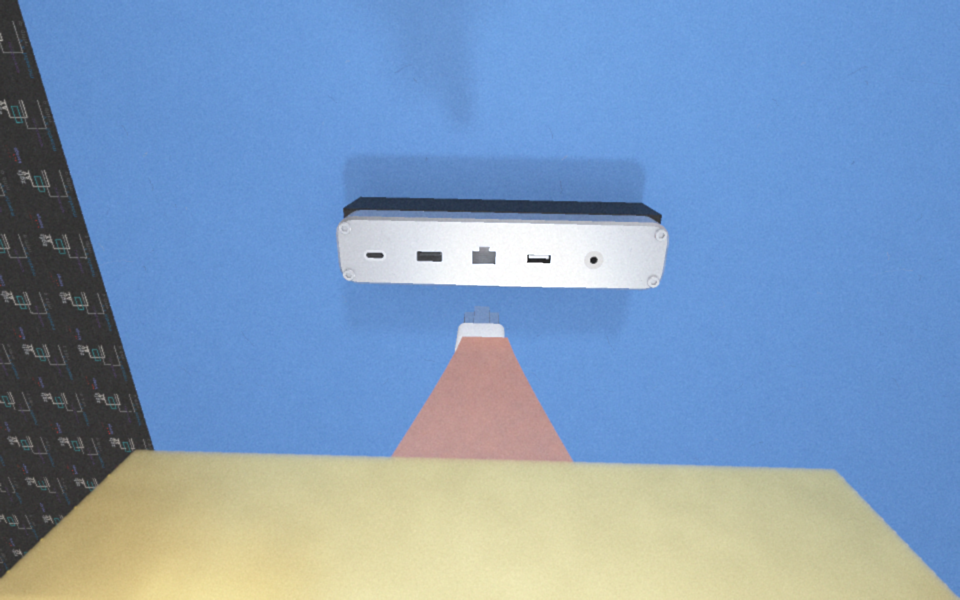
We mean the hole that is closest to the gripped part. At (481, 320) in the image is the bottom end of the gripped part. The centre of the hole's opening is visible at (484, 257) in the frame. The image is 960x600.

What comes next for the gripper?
It's lined up and straight, so slide it straight in.
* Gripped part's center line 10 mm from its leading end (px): (481, 333)
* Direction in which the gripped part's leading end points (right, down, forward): [0.02, -0.37, 0.93]
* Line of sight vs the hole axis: 16.7°
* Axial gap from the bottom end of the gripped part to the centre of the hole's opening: 75.5 mm
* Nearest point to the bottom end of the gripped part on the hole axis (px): (481, 320)
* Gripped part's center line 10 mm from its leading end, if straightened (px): (481, 333)
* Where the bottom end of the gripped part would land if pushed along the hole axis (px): (484, 257)
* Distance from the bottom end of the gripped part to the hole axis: 0.1 mm
